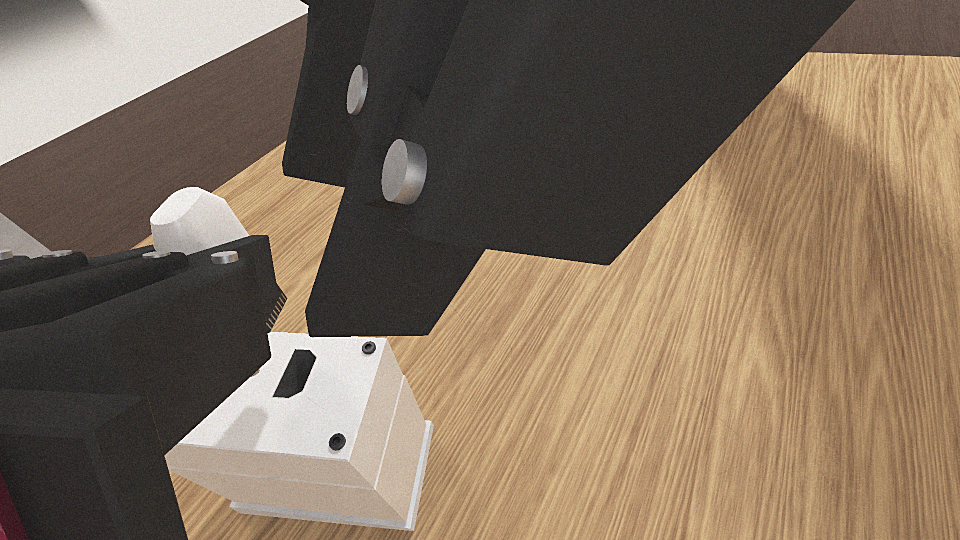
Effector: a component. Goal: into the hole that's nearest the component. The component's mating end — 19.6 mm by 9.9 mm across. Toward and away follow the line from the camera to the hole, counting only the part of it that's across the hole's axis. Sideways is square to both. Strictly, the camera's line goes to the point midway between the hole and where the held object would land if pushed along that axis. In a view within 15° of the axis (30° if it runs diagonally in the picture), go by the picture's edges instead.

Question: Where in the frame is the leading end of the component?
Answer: [265, 314]

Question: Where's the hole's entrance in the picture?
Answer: [297, 372]

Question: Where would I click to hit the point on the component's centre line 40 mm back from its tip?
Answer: [193, 224]

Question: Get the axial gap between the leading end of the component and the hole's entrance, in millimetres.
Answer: 31.1 mm

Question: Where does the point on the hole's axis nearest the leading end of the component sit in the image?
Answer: [258, 326]

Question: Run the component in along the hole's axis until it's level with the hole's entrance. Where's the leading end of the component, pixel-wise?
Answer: [302, 361]

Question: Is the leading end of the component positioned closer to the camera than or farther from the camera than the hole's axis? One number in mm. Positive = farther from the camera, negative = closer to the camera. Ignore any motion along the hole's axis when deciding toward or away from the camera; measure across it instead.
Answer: 2.7

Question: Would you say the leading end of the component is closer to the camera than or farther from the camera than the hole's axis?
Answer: farther

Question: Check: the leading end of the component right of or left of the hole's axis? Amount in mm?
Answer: right, 3.9 mm

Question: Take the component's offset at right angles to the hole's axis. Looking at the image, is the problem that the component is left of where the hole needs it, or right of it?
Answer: It's right of it.

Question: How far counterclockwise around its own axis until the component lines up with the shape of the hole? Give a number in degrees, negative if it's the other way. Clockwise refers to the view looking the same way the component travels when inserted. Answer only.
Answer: -2

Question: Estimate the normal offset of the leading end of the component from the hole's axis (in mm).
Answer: 4.7 mm
